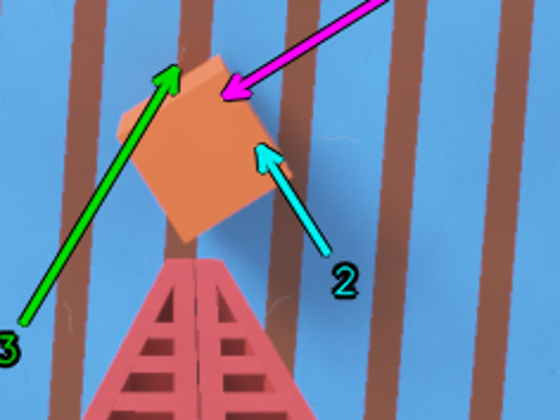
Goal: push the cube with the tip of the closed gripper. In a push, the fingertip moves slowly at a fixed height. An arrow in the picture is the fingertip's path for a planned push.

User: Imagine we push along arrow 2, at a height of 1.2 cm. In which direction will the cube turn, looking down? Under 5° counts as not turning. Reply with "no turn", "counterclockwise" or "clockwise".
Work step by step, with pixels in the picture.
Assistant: The push goes from [326, 252] to [260, 148].
In the picture, it goes mostly up.
The center of mass is at [202, 143].
The push's line passes right of the center of mass.
Pushing up, right of the center of mass, turns it counterclockwise.
Answer: counterclockwise
